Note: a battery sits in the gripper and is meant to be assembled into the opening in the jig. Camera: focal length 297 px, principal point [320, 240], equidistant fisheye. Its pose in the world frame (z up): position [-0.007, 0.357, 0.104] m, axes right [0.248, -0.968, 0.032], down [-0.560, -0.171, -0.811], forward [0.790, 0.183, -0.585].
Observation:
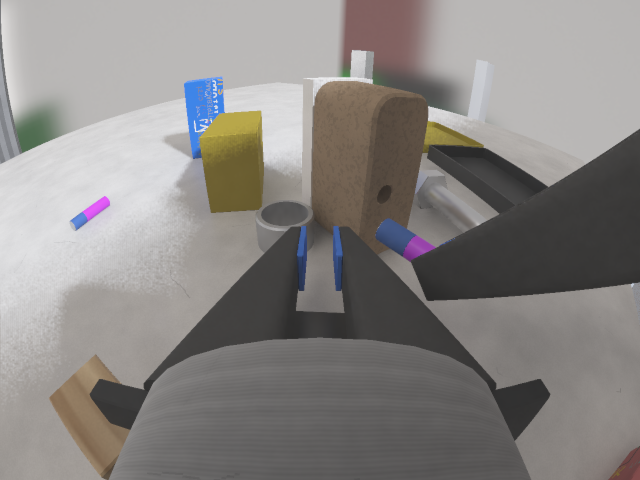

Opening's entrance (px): [385, 195]
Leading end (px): [382, 228]
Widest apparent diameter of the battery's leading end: 24 px
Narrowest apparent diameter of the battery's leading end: 9 px
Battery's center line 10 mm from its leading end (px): [401, 240]
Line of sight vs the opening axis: 54°
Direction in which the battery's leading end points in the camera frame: [-0.68, -0.51, 0.52]
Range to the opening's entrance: 15.9 cm
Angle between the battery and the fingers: 55°
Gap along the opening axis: 24.9 mm
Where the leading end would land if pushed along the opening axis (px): [345, 203]
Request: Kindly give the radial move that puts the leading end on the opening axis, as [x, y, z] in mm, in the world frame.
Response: [20.5, -17.9, -2.2]
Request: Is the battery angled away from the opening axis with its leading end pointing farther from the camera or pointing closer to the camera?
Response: Closer
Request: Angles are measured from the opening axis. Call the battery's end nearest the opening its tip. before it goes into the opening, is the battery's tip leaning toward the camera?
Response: yes
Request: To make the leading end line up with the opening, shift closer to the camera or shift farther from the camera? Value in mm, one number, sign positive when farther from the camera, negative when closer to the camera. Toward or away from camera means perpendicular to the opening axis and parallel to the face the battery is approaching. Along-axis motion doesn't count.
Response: 23.4
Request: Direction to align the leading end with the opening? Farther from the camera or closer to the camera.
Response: Farther
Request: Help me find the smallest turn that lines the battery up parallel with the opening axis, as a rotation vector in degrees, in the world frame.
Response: [-4, 3, -9]
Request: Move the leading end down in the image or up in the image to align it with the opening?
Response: Up
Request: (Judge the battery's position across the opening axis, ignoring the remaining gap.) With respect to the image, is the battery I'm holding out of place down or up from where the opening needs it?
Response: down
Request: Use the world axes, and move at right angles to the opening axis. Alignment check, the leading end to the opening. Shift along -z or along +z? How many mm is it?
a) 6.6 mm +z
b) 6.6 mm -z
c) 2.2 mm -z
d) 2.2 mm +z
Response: c
